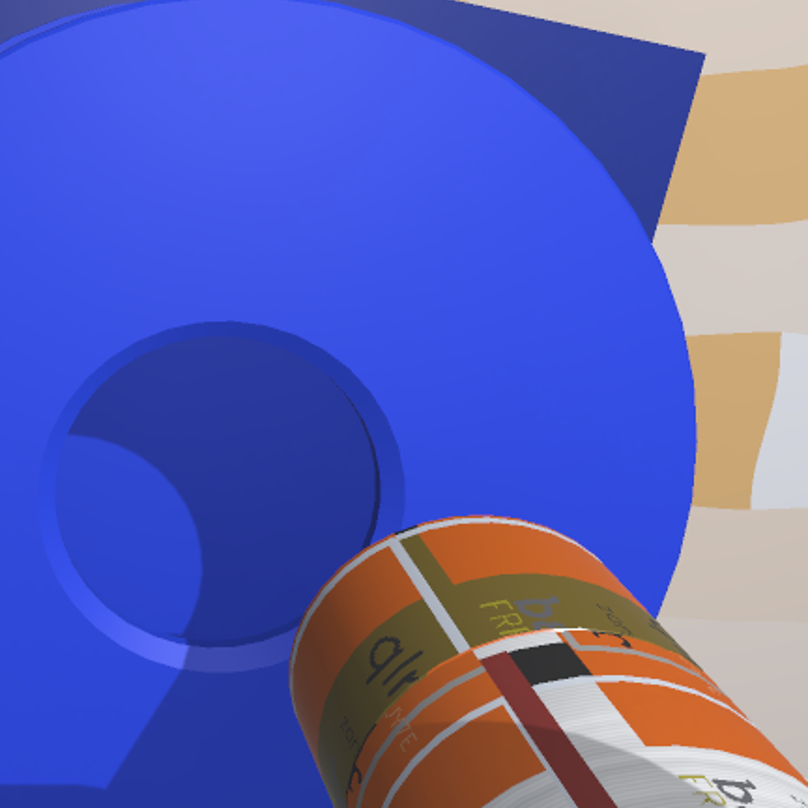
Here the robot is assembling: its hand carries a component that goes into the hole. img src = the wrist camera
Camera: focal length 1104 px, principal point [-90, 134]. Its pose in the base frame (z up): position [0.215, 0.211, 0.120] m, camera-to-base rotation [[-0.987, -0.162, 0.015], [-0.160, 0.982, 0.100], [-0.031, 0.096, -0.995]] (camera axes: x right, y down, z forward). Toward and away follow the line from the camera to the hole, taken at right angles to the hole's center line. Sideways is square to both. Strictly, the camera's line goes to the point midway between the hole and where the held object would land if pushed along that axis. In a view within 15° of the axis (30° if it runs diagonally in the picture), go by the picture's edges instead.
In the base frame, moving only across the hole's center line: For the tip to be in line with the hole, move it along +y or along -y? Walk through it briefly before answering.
Move right ≈ -8.0 mm, along [-0.71, -0.70, 0.00]
Move farther from the camera ≈ -16.8 mm, along [-0.70, 0.71, 0.00]
y: -8.0 × -0.7 + -16.8 × 0.71 = -6.3 mm
So: -y
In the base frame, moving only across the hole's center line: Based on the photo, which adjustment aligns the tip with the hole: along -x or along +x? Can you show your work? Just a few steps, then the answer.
Move right ≈ -8.0 mm, along [-0.71, -0.70, 0.00]
Move farther from the camera ≈ -16.8 mm, along [-0.70, 0.71, 0.00]
x: -8.0 × -0.71 + -16.8 × -0.7 = 17.4 mm
So: +x
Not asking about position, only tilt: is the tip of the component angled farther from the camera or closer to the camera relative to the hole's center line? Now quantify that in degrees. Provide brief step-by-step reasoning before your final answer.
Tip at [459, 663]
10 mm back along its center line: [526, 767]
If it were straight, that would be at [528, 748]
The difference has a component of 16.8 px farther from the camera
At about 14.09 px/mm, that's 16.8 / 14.09 = 1.2 mm
Its rear end leans asin(1.2 / 10) = 7° that way, so its tip points closer to the camera
So: closer, 7°
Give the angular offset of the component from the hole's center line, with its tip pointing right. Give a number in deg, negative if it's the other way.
5
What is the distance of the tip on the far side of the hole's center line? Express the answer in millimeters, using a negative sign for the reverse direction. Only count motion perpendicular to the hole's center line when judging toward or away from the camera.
16.8
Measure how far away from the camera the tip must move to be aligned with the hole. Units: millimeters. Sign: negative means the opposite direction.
-16.8
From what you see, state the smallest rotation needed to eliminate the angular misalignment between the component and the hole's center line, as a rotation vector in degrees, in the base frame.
[8, 1, 0]
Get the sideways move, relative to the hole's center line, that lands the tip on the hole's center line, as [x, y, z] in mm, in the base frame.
[17.5, -6.3, 0.0]
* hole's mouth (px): [220, 499]
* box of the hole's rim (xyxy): [57, 340, 384, 654]
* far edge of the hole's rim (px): [311, 627]
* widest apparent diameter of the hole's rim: 329 px
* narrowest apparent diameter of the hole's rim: 312 px
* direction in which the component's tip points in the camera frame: [0.03, -0.24, 0.97]
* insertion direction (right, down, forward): [0.03, -0.10, 0.99]
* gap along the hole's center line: 8.3 mm
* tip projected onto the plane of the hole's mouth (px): [413, 606]
